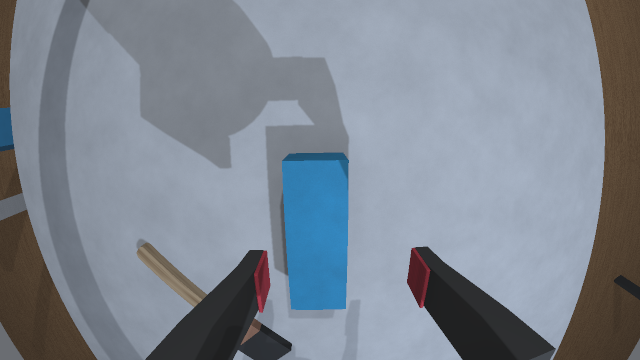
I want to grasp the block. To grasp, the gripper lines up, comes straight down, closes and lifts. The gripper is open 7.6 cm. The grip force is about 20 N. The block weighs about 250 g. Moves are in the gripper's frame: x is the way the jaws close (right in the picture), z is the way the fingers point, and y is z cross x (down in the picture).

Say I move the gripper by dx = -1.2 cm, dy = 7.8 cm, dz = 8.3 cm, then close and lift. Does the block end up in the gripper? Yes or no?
Yes

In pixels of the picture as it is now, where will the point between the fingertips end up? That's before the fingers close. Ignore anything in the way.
(319, 295)

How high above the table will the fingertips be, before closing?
2.5 cm

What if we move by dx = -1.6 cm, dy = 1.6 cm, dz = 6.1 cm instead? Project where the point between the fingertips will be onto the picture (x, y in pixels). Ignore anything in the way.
(312, 246)

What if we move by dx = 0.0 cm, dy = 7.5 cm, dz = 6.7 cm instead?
(333, 303)

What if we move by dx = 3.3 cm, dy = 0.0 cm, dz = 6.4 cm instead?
(377, 224)

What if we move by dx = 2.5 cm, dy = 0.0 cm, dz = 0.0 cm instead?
(386, 267)
